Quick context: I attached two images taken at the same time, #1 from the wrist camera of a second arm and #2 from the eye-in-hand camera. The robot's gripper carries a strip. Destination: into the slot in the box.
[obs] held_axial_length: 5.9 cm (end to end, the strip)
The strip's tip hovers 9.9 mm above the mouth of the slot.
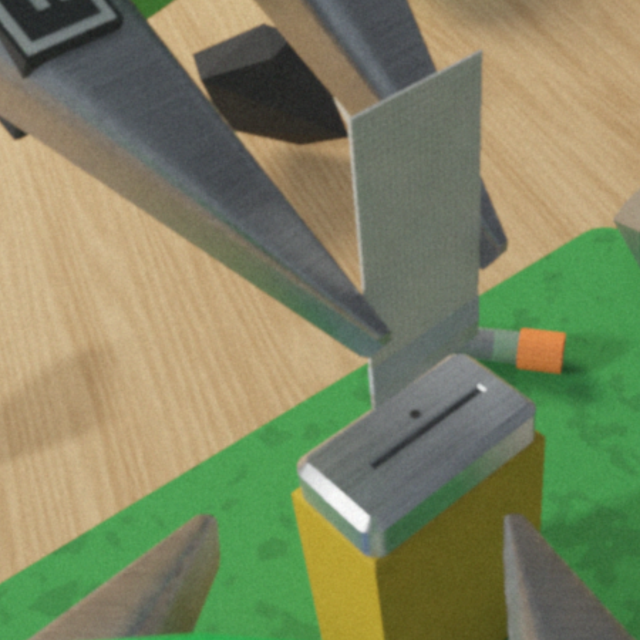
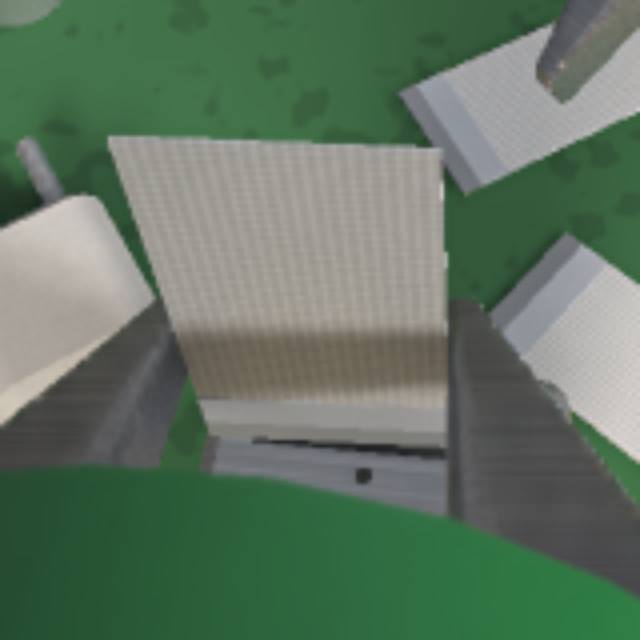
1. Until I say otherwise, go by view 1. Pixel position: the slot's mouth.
[428, 425]

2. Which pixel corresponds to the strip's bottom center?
[427, 369]

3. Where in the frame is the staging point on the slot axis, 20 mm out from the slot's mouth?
[423, 349]

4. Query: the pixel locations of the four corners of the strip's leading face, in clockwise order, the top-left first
[373, 406], [474, 333], [477, 335], [376, 409]

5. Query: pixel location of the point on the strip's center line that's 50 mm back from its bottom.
[419, 137]

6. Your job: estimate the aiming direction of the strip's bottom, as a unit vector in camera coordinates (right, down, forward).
[0.00, 0.72, 0.69]

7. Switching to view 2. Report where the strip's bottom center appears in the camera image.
[330, 438]

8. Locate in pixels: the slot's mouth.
[368, 445]

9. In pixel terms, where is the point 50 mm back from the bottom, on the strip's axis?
[285, 204]

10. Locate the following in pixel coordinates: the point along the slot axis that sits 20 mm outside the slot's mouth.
[359, 375]

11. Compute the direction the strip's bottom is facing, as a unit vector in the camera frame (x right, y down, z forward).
[0.01, 0.61, 0.79]

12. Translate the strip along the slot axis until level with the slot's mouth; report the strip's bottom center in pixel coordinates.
[335, 470]

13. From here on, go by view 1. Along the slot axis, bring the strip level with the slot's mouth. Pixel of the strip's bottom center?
[429, 406]

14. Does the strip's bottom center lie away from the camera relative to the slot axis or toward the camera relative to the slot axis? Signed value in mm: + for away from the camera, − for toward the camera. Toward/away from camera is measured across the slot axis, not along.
4.8

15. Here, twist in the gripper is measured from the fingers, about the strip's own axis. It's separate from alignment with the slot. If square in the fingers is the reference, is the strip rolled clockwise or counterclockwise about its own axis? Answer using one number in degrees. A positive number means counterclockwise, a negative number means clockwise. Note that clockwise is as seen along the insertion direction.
-3

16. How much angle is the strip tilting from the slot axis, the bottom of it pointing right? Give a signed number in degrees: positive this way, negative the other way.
-1

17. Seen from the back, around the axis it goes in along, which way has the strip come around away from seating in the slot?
Counterclockwise

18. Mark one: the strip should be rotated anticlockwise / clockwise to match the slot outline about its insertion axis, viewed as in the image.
clockwise
